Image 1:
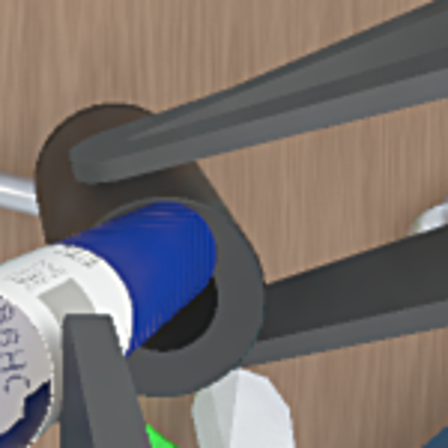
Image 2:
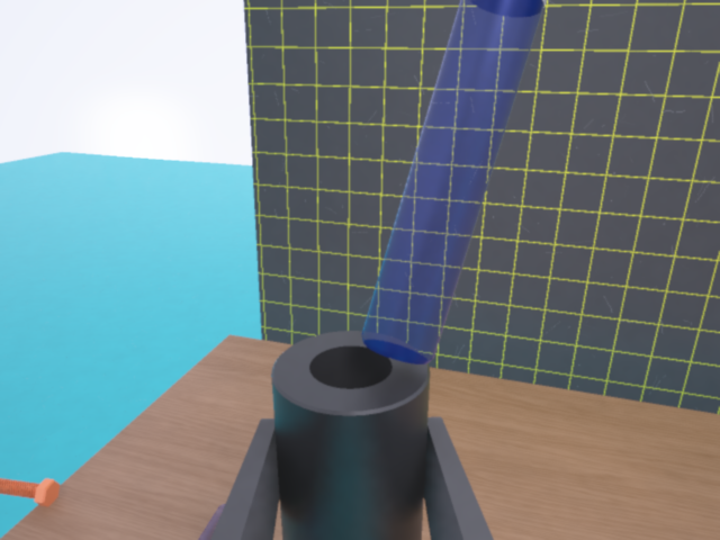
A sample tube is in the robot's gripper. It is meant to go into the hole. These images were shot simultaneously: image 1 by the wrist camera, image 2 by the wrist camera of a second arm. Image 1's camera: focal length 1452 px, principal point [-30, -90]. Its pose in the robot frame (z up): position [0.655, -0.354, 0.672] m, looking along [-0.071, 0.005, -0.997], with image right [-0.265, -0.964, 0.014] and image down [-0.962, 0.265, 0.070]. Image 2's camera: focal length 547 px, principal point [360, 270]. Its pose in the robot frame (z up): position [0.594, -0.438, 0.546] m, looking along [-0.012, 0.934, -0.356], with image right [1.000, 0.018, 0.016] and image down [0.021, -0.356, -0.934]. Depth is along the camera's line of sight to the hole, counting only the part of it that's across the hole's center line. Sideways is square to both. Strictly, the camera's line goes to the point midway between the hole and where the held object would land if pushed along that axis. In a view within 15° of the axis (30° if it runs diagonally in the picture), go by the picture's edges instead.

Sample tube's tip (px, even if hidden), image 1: [168, 250]
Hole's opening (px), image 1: [164, 299]
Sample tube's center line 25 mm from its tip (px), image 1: [128, 276]
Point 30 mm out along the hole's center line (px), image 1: [209, 404]
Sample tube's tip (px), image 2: [395, 351]
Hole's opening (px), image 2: [350, 365]
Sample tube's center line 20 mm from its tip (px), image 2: [434, 225]
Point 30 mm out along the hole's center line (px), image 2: [349, 177]
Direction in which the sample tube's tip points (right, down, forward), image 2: [-0.28, 0.95, 0.10]
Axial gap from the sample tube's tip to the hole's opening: 3.7 mm
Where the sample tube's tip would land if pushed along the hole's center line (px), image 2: [395, 372]
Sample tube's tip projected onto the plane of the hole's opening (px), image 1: [164, 240]
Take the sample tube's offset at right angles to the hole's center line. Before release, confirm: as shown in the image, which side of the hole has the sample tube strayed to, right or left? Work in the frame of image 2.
Right
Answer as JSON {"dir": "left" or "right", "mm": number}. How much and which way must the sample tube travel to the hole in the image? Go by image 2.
{"dir": "left", "mm": 7.0}
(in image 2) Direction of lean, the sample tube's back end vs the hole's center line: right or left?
Right
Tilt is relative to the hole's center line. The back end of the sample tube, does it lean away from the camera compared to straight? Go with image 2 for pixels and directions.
Yes
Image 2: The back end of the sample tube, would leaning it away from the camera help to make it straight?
No
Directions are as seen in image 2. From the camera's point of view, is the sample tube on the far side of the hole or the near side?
The near side
